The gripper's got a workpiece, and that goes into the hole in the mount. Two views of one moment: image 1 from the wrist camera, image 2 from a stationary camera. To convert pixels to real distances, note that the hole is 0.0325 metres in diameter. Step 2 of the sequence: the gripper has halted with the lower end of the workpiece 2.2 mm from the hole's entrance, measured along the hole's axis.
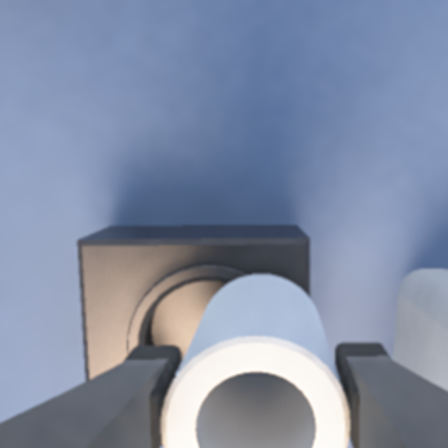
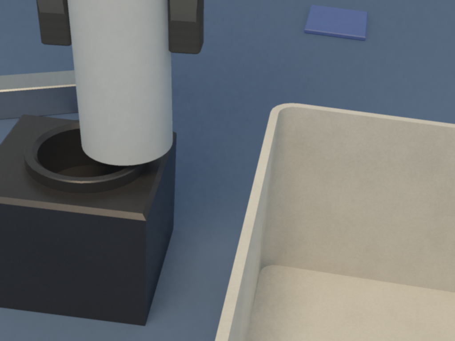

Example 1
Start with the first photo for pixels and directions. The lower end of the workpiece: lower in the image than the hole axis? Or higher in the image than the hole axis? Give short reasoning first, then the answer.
Leading end at (261, 334), hole at (209, 346)
Gap along the axis ≈ 2.2 mm
Pushed straight in, it lands at (261, 332)
Its miss has a component of 13.4 px up in the image
Scale that way ≈ 3.91 px/mm
Offset = 13.4 / 3.91 = 3.4 mm
Answer: higher
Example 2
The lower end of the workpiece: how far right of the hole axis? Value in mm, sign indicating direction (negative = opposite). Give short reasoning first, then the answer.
Leading end at (261, 334), hole at (209, 346)
Gap along the axis ≈ 2.2 mm
Pushed straight in, it lands at (261, 332)
Its miss has a component of 51.4 px right
Scale that way ≈ 4.04 px/mm
Offset = 51.4 / 4.04 = 12.7 mm
Answer: 12.7
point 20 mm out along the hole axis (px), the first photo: (205, 369)
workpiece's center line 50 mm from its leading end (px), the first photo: (257, 404)
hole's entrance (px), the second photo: (87, 148)
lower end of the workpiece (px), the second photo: (127, 141)
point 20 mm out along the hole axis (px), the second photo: (84, 93)
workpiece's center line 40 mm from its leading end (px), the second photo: (120, 27)
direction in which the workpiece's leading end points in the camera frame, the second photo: [-0.02, 0.84, 0.54]
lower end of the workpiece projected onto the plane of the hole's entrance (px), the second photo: (127, 147)
